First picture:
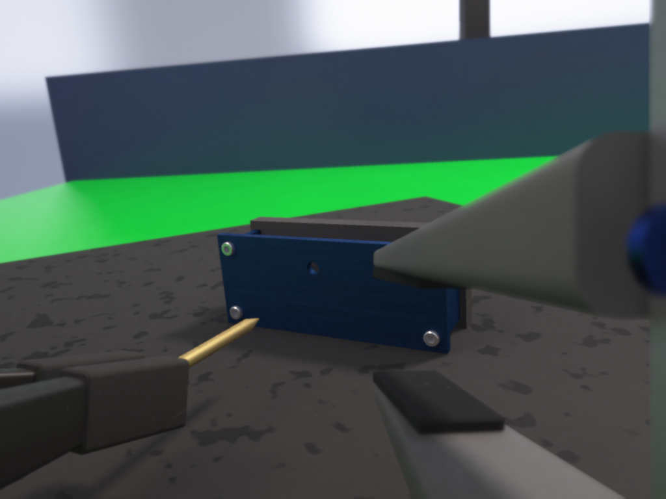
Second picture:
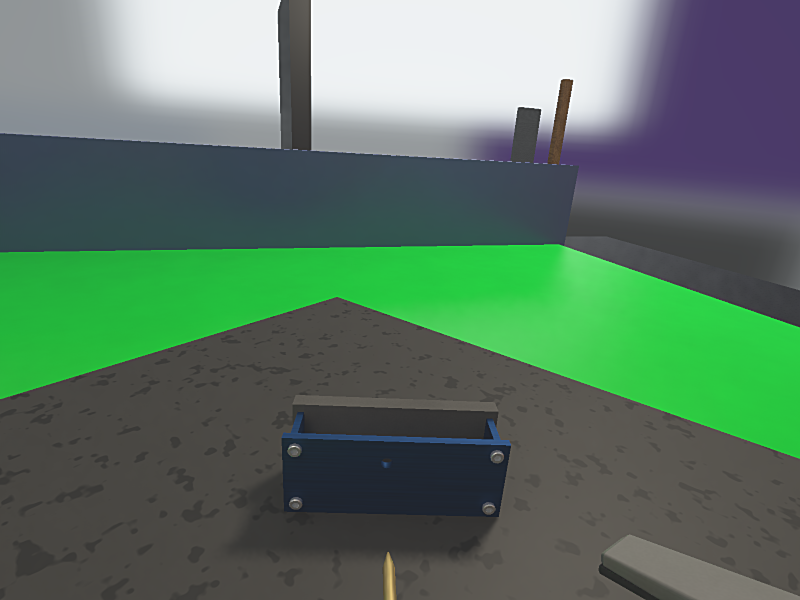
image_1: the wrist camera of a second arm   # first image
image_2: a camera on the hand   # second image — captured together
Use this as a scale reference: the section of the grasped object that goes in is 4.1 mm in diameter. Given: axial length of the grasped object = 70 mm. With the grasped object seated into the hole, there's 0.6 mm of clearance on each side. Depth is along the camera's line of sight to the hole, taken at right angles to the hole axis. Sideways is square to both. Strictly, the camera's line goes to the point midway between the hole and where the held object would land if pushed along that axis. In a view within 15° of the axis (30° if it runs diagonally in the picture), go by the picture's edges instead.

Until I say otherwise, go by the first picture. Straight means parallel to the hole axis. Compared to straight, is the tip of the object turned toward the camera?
No
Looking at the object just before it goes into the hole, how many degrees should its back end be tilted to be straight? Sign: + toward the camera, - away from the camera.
-3°
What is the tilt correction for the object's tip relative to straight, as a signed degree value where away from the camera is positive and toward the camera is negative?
-3°
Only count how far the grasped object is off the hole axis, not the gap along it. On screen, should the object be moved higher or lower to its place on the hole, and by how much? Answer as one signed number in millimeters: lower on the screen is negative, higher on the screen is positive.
+4.8 mm
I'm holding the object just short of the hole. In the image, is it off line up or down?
down
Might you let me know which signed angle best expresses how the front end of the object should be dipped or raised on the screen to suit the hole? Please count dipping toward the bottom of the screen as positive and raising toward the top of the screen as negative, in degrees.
-2°
